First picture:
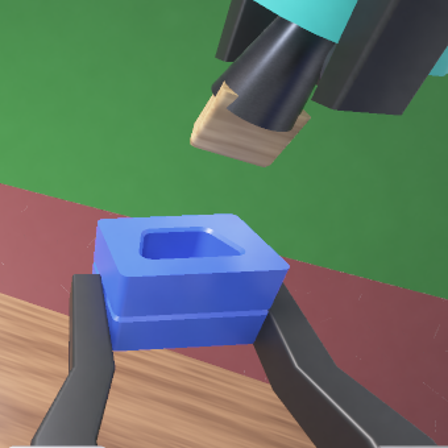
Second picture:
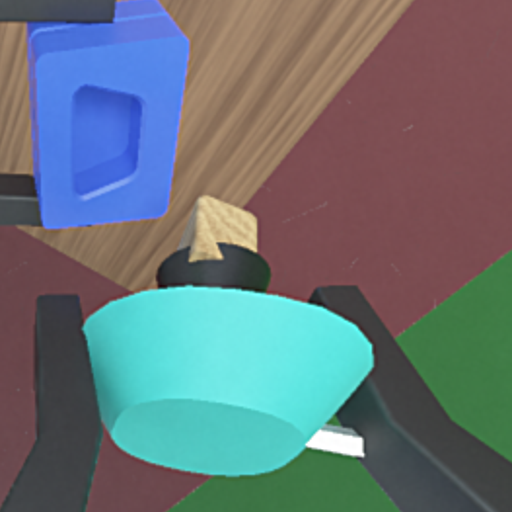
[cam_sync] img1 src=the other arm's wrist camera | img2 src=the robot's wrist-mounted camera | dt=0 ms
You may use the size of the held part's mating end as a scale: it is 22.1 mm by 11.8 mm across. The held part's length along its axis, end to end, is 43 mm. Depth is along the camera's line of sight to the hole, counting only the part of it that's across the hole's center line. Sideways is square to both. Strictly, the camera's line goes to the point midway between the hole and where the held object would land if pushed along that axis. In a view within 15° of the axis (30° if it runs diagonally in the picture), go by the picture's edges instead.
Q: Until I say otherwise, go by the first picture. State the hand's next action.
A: Tilt the held part's back end 20 degrees left and 8 degrees away from the camera, pivoting on its leading end. Roll it 5 degrees counterclockwise, as seen from its back end. Move the held part 2.9 mm left and 22.0 mm towards the camera. Then slide it straight in.
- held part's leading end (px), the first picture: (224, 144)
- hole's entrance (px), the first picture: (184, 241)
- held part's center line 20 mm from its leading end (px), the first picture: (284, 60)
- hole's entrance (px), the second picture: (107, 144)
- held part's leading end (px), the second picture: (214, 236)
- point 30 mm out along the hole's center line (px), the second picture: (140, 230)
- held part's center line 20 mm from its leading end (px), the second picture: (208, 322)
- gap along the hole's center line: 17.0 mm
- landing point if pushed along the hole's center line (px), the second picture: (189, 190)
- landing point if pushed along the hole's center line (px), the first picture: (206, 207)
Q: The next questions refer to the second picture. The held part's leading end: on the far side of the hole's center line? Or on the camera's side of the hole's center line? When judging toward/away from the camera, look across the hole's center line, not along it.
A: far side
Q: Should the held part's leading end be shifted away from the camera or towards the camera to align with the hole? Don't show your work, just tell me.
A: towards
